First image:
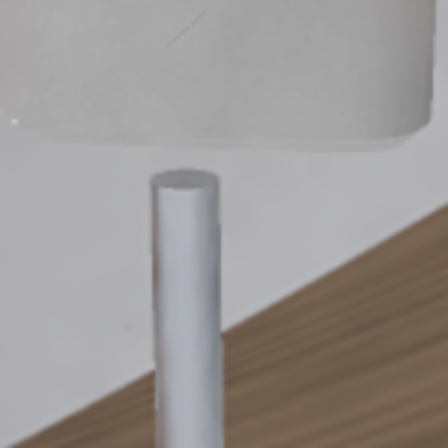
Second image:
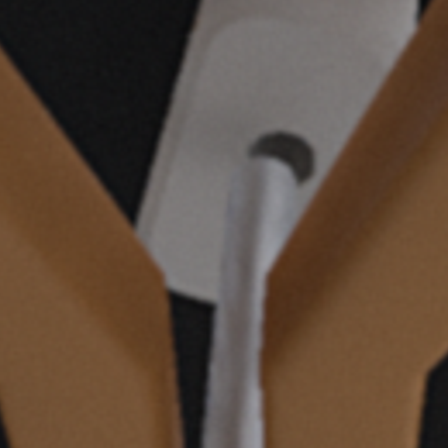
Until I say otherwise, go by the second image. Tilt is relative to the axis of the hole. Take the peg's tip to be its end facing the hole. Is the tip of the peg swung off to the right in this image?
No.
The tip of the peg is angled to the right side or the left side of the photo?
It is angled to the left side.
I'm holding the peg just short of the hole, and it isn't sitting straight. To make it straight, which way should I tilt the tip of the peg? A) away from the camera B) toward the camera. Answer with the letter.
A
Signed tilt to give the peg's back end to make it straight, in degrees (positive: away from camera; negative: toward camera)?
-2°
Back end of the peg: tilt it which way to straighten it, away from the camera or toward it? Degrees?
Toward the camera, 2°
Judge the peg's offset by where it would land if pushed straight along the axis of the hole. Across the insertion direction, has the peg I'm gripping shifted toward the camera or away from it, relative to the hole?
It has shifted toward the camera.
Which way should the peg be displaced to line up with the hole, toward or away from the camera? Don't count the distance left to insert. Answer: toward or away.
away
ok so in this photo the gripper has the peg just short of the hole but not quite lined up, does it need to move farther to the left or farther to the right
farther to the right
